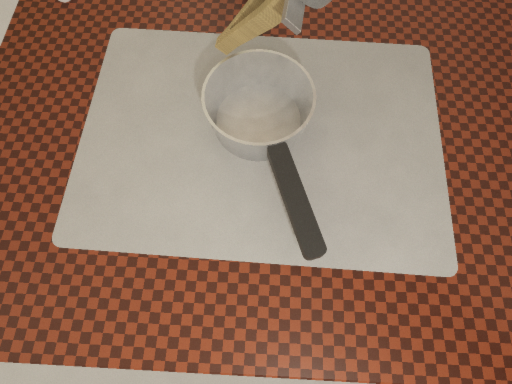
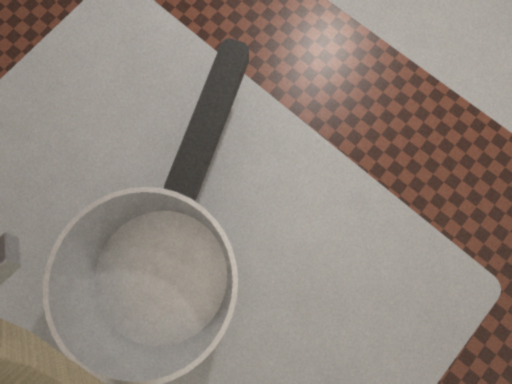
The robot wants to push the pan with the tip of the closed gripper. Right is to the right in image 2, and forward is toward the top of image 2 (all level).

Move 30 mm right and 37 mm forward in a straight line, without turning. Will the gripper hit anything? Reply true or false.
true
